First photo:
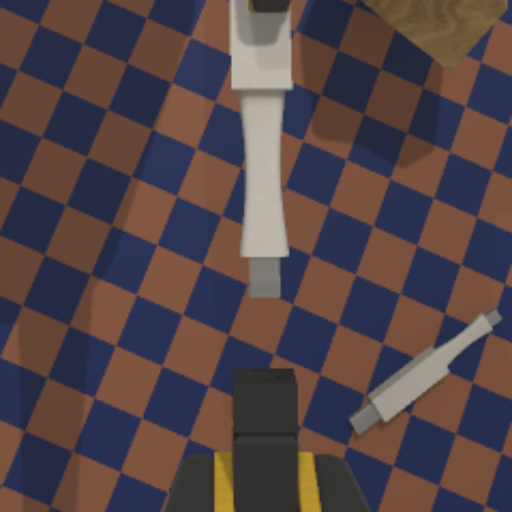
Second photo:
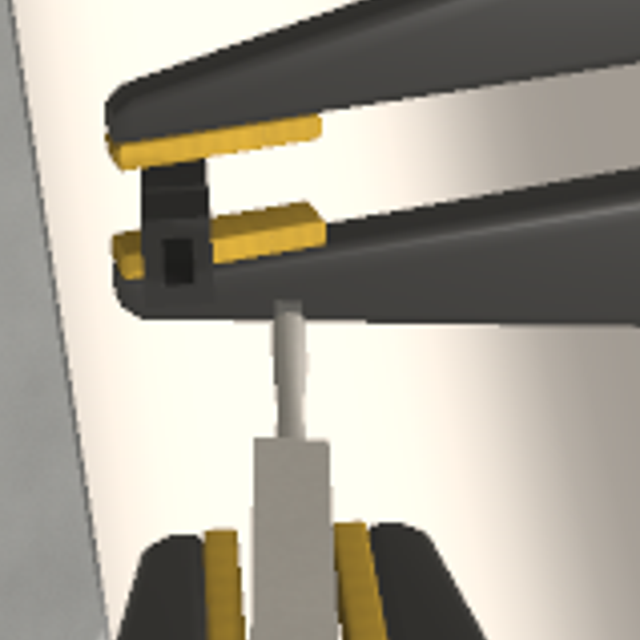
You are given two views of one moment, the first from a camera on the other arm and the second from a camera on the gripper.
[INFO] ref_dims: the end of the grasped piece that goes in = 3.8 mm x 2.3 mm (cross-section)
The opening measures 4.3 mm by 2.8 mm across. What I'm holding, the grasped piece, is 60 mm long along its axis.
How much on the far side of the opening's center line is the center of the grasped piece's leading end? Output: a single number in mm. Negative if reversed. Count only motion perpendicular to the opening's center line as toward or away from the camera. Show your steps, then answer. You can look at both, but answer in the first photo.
The first photo: tip at (265, 296), opening at (264, 376)
The second photo: tip at (289, 321), opening at (177, 262)
Let g be the gap along the axis, d the offset away from the first photo's camera, and s the offset to the right in the first photo
s ≈ 0.2 mm
In the first photo it looks 8.7 mm out along the axis: 0.97 g + 0.25 d = 8.7
In the second photo it looks 9.6 mm across the axis (right is positive): -1.0 d + 0.04 s = 9.6
Solving: g = 11.4 mm, d = -9.6 mm
=> -9.6

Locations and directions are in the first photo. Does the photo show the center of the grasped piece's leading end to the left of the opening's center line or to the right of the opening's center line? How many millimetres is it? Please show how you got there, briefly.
Tip at (265, 296), opening at (264, 376)
Gap along the axis ≈ 11.5 mm
Pushed straight in, it lands at (266, 398)
Its miss has a component of 1.7 px right
Scale that way ≈ 7.96 px/mm
Offset = 1.7 / 7.96 = 0.2 mm
=> 0.2 mm right

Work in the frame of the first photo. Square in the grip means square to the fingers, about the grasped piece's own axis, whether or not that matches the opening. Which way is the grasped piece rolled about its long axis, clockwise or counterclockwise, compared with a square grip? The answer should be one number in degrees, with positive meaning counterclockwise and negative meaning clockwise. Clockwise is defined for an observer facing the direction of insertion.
-2

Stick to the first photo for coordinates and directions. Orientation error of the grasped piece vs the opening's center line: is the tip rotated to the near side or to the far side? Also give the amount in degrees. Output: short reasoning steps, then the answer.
If it were straight, the grasped piece would be seen about 79° from end-on
It's seen about 83° from end-on
Its back end leans 83 - 79 = 4° to the far side, so its tip points to the near side
=> 4 degrees to the near side

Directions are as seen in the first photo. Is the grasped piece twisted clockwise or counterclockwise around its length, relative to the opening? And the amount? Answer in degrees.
2 degrees clockwise
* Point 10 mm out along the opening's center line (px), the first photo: (263, 292)
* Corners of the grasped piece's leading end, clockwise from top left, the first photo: (250, 294), (280, 294), (280, 297), (249, 297)
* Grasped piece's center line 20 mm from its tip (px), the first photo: (262, 127)
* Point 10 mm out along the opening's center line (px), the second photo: (180, 316)
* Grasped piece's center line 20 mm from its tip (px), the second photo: (291, 454)
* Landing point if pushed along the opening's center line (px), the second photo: (279, 258)
